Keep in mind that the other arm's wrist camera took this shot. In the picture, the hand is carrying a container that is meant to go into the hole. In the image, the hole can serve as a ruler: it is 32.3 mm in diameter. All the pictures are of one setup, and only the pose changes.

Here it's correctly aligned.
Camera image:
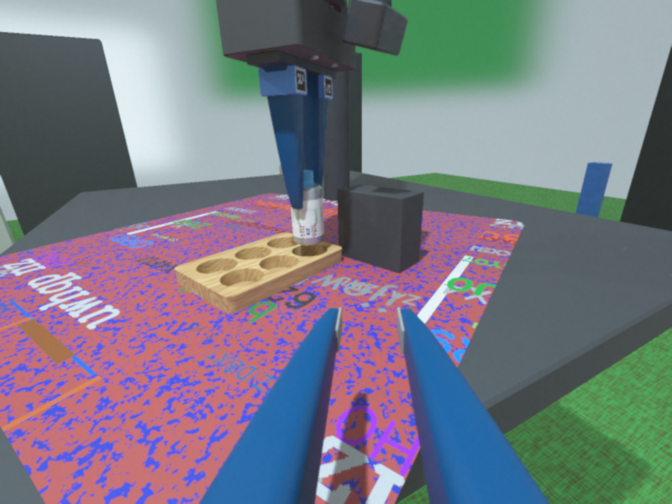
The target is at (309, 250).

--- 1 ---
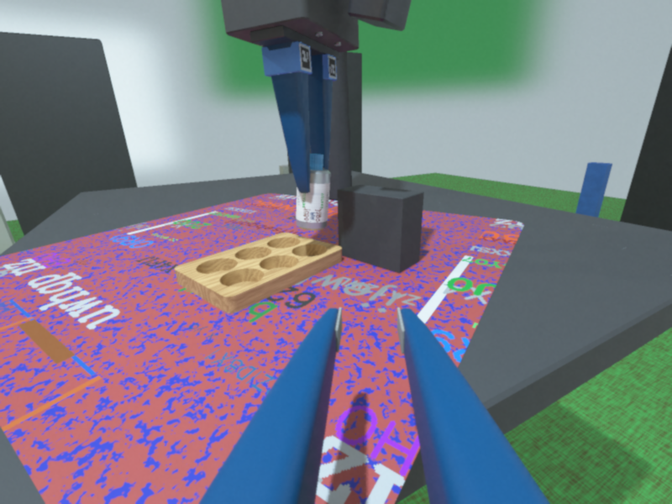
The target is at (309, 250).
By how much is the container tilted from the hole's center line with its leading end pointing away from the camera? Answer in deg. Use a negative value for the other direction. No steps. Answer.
-0.9

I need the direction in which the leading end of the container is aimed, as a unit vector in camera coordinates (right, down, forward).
[-0.07, 0.94, 0.33]

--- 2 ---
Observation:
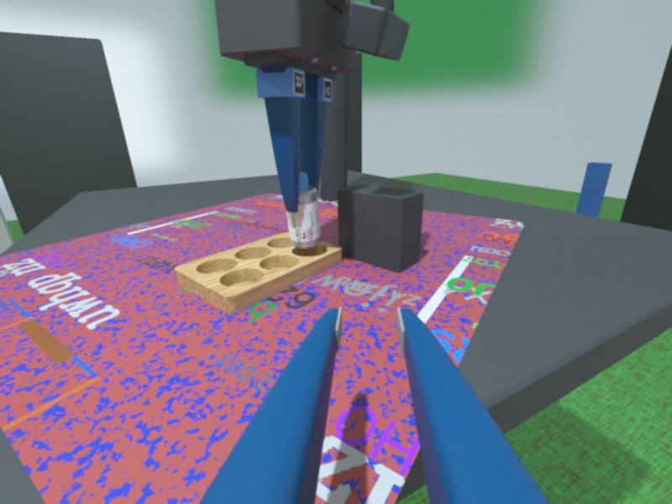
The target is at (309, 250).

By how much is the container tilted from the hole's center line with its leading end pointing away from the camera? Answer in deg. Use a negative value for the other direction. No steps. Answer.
+4.0

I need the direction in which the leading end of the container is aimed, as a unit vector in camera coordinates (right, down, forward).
[0.06, 0.90, 0.42]

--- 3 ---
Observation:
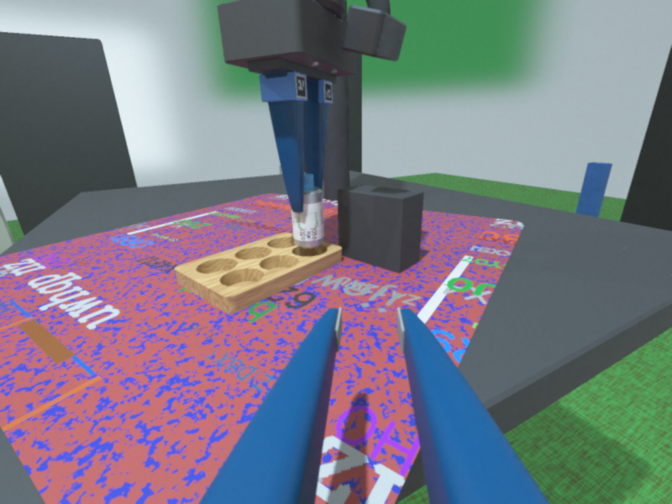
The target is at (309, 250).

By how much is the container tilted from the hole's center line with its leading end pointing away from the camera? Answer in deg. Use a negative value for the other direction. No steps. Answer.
0.0

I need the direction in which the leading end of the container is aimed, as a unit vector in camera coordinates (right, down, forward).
[0.03, 0.93, 0.36]

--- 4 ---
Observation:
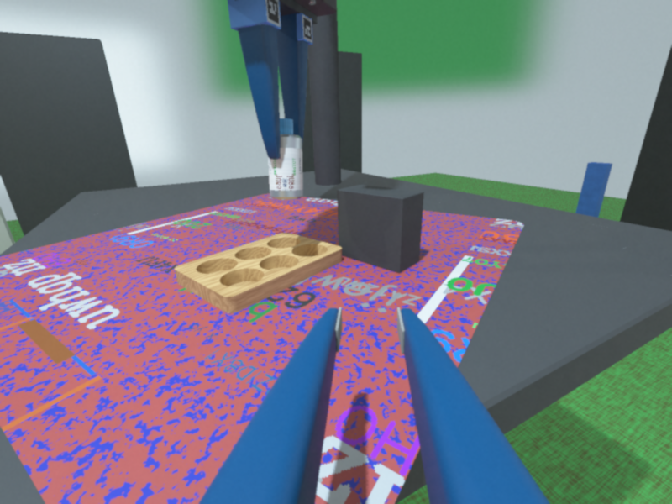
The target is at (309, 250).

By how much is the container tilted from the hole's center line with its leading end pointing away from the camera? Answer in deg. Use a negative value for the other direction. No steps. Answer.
-6.1

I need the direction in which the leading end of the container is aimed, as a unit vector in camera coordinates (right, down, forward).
[-0.01, 0.97, 0.25]

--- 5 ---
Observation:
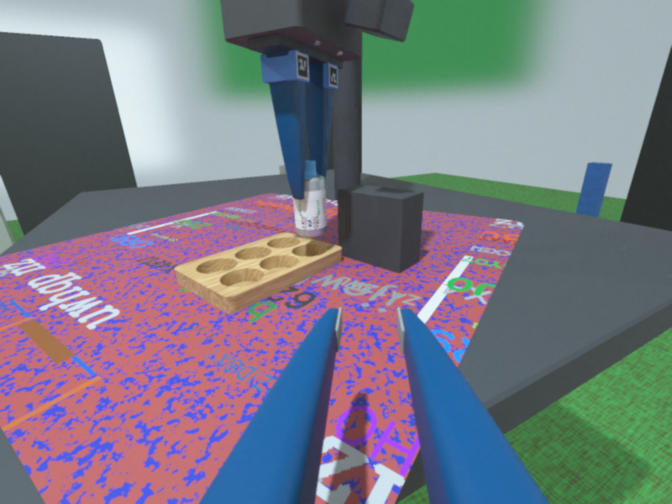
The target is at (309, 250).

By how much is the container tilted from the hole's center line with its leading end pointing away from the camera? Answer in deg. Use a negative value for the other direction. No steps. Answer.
+0.8

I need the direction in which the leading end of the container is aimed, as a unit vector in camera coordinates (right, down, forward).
[0.04, 0.93, 0.37]

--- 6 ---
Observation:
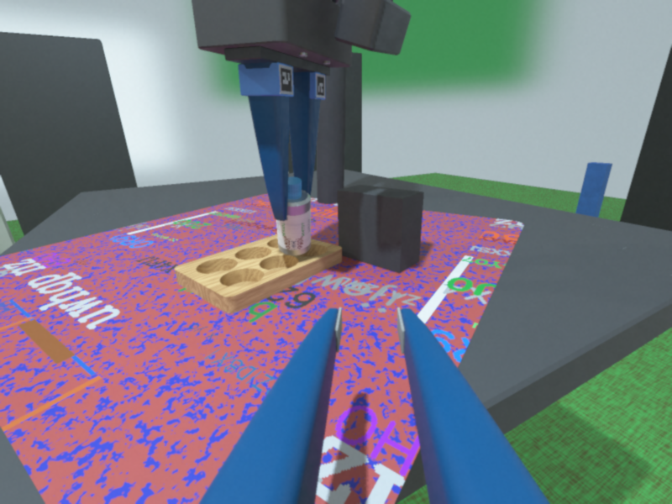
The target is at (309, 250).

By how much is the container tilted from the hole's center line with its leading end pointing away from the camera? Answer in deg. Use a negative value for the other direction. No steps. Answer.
+16.6

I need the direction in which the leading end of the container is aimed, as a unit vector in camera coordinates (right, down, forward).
[-0.05, 0.80, 0.60]

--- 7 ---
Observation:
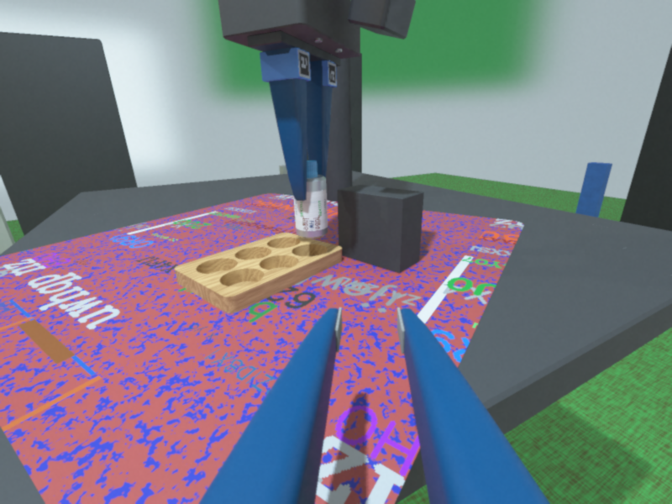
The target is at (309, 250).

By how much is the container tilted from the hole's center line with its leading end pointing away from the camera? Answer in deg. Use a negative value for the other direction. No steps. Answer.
+0.9

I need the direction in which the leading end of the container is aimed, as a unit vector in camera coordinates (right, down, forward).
[0.03, 0.93, 0.37]
